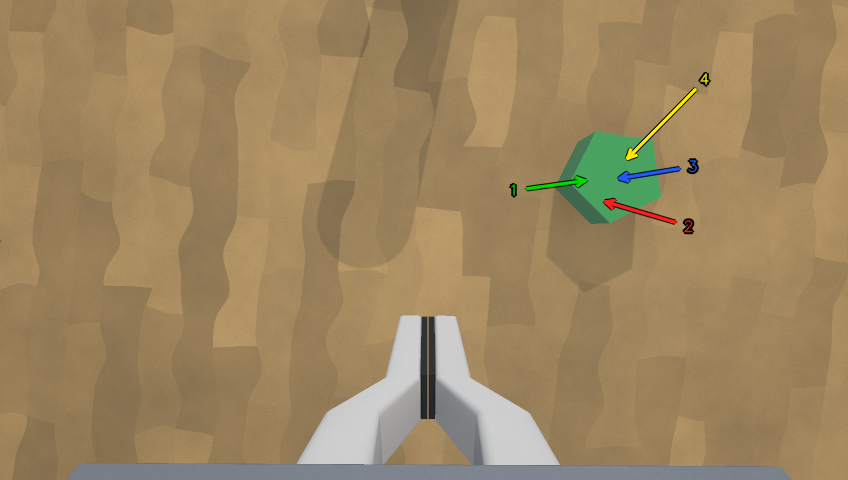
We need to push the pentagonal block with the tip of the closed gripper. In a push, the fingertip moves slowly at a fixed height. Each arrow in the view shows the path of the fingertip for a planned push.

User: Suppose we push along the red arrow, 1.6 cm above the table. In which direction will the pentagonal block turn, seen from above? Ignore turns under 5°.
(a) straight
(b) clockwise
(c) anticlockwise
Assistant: b

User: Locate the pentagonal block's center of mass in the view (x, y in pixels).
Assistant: [607, 178]
